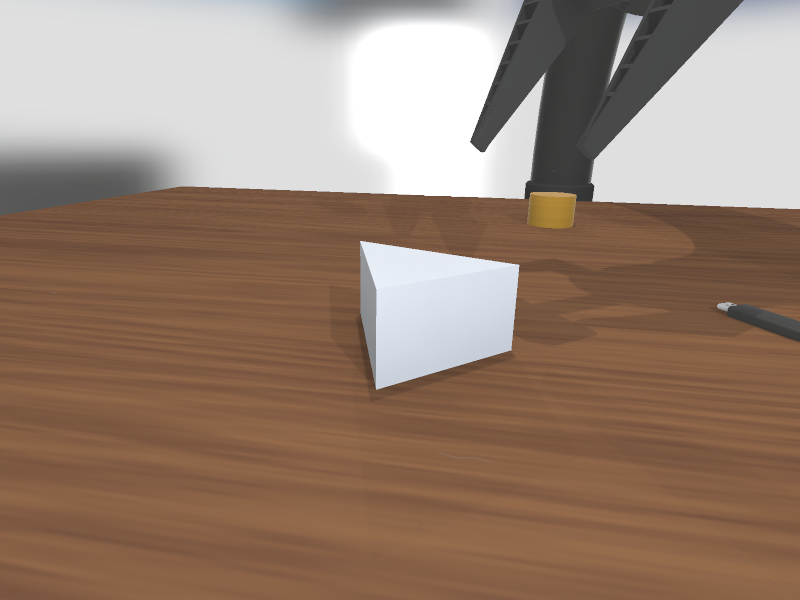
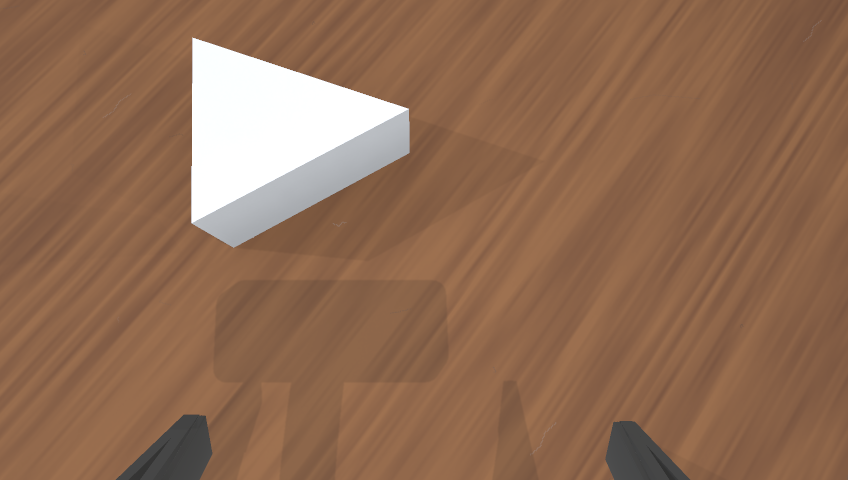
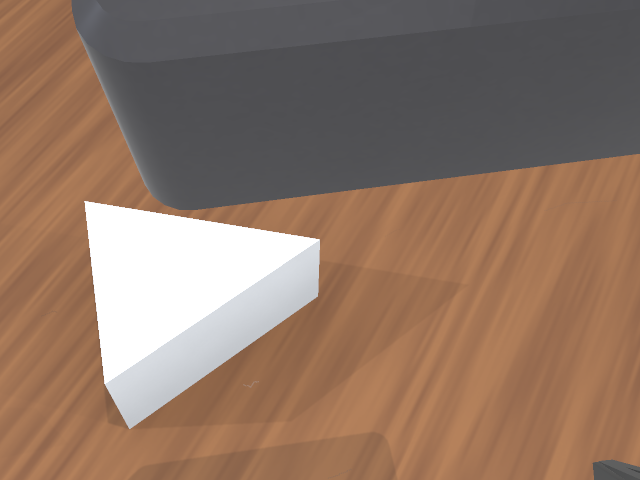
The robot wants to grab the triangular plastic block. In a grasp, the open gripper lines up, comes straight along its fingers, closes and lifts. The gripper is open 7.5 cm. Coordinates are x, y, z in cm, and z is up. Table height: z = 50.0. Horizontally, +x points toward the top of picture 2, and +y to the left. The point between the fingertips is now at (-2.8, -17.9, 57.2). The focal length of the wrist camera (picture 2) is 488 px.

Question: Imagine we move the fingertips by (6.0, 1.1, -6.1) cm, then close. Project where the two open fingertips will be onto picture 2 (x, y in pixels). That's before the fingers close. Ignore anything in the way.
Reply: (267, 213) and (491, 218)

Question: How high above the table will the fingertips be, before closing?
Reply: 1.1 cm

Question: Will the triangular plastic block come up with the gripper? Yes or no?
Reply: No

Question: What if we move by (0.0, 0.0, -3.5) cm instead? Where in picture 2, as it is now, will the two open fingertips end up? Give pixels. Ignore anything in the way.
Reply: (265, 411) and (555, 416)
